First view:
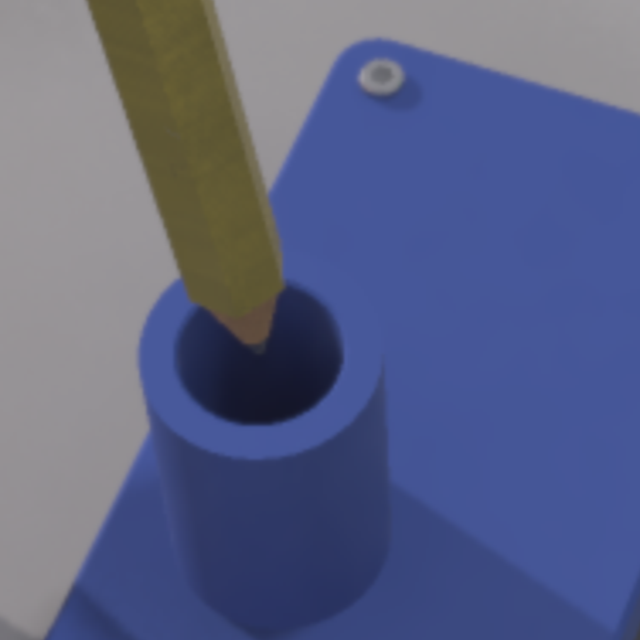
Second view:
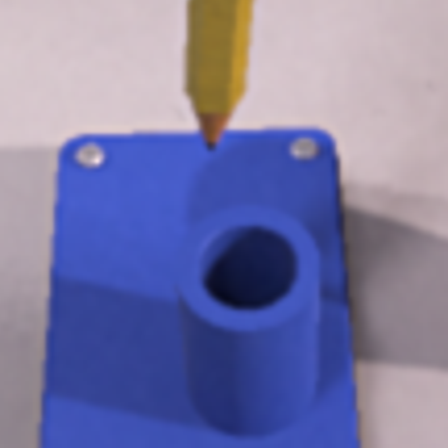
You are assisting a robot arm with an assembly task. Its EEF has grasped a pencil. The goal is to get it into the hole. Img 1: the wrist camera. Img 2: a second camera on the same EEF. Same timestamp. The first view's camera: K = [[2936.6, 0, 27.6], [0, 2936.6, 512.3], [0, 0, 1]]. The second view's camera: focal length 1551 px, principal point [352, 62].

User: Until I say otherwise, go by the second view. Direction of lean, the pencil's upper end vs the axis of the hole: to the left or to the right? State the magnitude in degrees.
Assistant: right, 5 degrees
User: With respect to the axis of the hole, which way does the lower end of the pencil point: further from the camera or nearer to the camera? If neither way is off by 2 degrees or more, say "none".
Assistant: nearer
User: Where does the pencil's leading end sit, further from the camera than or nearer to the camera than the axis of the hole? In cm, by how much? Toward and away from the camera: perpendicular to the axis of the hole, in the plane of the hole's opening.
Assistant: further, 0.82 cm
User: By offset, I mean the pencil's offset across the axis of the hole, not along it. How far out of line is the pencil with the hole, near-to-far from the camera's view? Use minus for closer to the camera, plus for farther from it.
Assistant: +8.2 mm
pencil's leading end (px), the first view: [259, 349]
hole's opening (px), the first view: [260, 351]
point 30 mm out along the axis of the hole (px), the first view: [235, 138]
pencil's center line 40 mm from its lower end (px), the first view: [161, 34]
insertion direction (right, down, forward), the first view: [0.13, 0.46, 0.88]
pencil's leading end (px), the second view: [210, 149]
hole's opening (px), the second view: [247, 266]
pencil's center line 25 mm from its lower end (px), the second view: [219, 16]
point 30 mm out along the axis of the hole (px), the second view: [243, 133]
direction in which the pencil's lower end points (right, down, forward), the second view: [-0.11, 0.67, 0.73]
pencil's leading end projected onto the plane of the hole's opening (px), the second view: [214, 216]
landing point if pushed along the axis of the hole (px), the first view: [271, 451]
